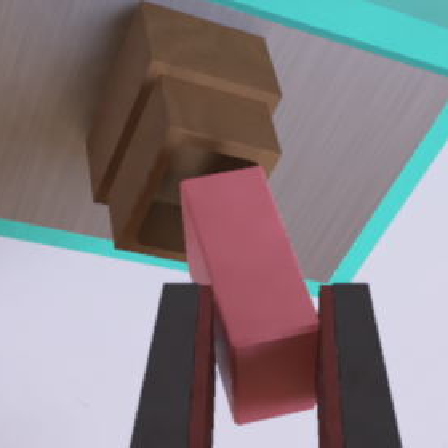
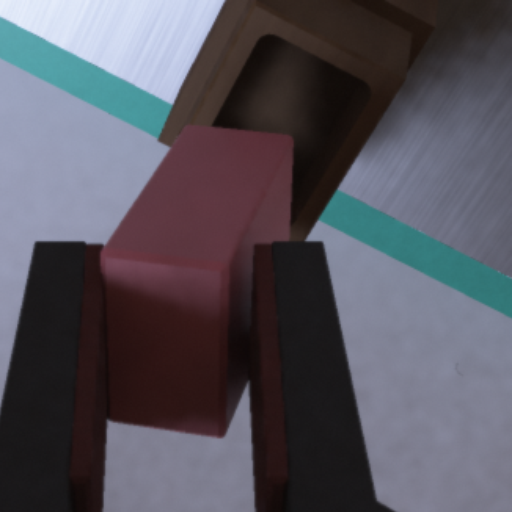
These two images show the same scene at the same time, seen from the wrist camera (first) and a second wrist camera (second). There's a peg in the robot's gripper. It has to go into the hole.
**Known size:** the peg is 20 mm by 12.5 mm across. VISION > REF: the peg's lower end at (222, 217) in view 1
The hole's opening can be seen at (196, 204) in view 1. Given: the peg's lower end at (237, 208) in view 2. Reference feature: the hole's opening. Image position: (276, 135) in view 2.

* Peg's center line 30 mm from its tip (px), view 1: (273, 368)
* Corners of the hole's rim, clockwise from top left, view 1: (179, 142), (263, 163), (211, 259), (132, 243)
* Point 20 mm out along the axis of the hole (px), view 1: (214, 292)
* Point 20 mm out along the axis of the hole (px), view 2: (252, 217)
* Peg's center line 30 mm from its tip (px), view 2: (168, 338)
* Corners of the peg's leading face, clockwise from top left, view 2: (190, 127), (288, 138), (282, 285), (190, 274)
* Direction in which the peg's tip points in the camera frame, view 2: [0.26, -0.52, 0.81]
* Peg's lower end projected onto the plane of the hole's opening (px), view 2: (249, 171)
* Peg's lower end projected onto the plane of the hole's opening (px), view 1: (213, 178)
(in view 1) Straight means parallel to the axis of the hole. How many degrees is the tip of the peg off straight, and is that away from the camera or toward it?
3.5°, toward the camera
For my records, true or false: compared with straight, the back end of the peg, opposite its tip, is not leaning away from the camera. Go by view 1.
False
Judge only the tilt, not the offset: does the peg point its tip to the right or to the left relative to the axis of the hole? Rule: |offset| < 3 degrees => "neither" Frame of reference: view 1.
Left
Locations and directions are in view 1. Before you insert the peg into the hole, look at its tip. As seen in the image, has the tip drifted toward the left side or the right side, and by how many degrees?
The left side, 4.3 degrees
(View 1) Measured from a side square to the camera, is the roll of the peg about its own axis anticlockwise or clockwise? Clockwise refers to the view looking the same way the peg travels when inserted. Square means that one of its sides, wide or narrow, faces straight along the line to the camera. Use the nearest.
Clockwise
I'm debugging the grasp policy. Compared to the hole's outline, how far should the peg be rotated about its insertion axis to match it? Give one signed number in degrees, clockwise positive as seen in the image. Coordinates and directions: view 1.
25.7°
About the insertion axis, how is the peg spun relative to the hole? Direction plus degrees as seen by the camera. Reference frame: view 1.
CCW 25.7°
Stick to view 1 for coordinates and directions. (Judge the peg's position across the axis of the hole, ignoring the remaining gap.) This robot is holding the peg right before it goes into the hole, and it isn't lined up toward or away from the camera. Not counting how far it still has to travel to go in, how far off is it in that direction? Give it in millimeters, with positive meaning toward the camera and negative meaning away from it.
+4.7 mm
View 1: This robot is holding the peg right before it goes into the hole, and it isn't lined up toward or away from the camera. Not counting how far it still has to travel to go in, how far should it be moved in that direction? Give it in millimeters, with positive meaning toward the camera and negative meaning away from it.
-4.7 mm
